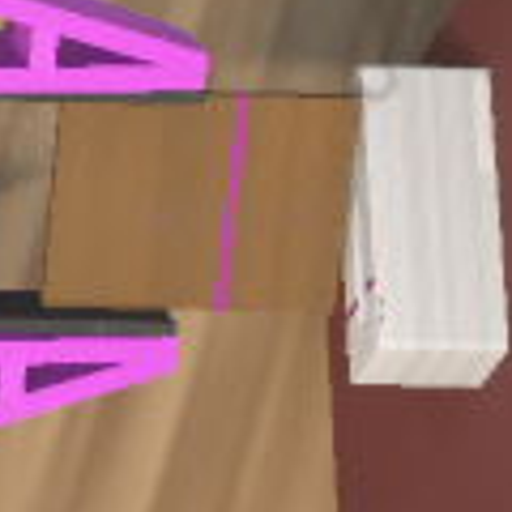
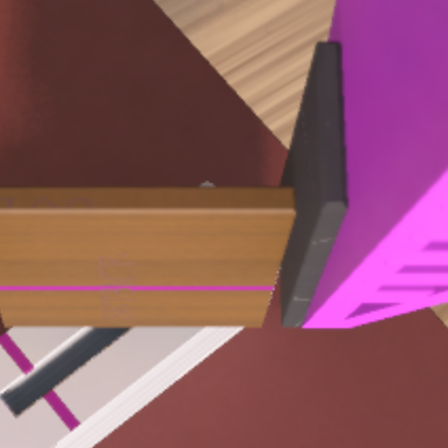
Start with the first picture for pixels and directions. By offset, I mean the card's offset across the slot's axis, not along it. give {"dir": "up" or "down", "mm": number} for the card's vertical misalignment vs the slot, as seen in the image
{"dir": "up", "mm": 2.1}

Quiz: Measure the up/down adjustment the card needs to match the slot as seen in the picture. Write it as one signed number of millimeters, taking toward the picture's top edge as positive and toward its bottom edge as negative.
-2.1 mm

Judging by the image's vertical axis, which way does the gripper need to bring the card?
Down
